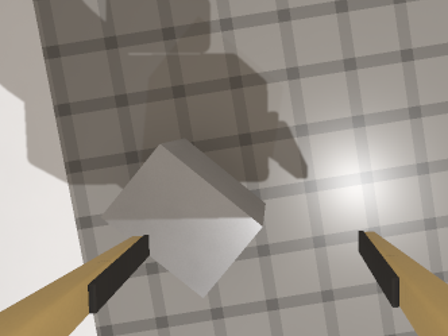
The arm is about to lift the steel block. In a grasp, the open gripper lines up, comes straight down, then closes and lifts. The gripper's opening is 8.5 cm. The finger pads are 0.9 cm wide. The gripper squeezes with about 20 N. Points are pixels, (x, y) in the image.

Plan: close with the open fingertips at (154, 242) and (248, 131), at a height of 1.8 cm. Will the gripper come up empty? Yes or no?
No
